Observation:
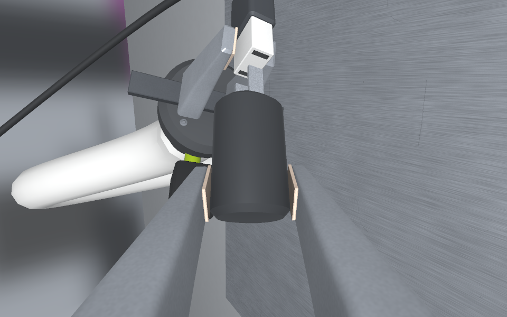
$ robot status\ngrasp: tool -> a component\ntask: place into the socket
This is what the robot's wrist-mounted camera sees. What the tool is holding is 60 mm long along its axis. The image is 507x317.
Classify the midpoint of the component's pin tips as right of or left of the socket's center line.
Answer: left

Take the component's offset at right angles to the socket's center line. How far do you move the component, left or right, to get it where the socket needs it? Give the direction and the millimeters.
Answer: 2 mm right

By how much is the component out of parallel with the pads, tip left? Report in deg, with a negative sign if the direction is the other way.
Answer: 0.2

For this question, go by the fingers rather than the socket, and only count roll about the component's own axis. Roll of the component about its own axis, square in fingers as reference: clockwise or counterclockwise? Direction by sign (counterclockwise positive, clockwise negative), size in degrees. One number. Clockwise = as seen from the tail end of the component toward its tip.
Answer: -26.7

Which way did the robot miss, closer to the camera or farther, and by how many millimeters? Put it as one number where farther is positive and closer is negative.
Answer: +5 mm

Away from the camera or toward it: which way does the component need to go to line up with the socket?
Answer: toward

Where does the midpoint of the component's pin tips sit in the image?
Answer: (248, 76)

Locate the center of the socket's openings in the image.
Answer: (253, 65)

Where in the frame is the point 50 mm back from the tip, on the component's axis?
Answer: (249, 189)

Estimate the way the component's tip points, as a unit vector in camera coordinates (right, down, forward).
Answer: [-0.02, -0.92, 0.38]

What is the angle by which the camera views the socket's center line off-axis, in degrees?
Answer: 48.0°

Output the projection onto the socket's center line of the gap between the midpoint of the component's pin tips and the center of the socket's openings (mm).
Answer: 2 mm

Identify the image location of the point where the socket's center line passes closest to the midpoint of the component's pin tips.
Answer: (253, 69)

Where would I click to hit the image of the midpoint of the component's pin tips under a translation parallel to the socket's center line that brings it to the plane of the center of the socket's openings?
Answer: (248, 72)

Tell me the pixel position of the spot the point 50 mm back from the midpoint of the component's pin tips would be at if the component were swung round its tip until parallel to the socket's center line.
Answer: (249, 189)

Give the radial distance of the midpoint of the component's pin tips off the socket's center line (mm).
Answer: 5 mm
